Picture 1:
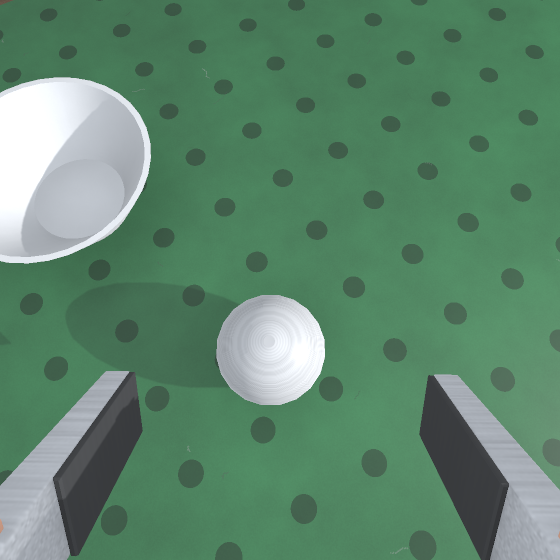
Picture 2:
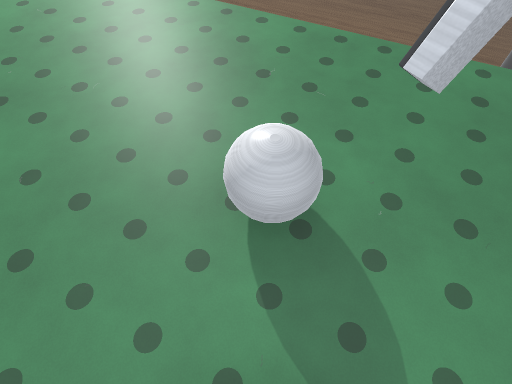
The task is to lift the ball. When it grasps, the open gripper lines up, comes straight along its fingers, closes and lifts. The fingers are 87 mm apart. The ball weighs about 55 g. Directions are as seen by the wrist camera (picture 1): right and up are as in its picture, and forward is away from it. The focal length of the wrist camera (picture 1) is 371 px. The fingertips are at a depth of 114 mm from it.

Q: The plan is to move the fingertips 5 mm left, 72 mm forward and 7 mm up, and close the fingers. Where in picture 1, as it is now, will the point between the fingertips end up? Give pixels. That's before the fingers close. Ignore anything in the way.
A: (270, 341)

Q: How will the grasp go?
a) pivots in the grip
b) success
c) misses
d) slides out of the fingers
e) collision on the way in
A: b
